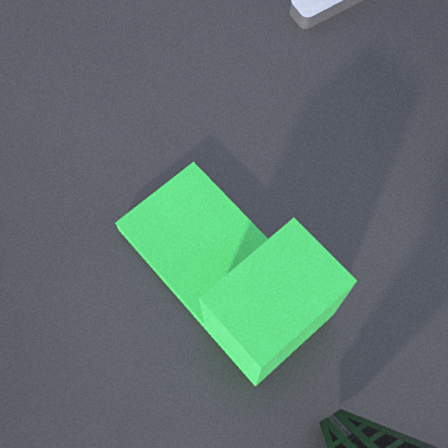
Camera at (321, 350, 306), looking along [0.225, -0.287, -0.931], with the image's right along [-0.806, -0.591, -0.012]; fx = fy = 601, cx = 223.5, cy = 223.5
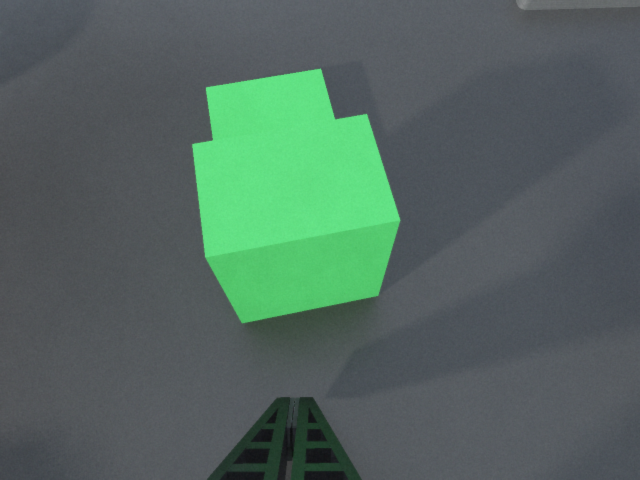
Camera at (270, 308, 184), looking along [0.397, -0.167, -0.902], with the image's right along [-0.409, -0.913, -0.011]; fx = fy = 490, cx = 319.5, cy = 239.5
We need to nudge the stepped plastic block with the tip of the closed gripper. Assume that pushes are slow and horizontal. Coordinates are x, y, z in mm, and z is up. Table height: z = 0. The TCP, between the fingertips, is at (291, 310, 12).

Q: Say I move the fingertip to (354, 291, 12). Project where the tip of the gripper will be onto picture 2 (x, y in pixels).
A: (275, 237)

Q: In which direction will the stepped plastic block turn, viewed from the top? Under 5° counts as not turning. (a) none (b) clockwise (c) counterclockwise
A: b

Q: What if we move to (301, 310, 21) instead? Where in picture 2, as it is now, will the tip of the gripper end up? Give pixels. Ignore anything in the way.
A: (282, 380)
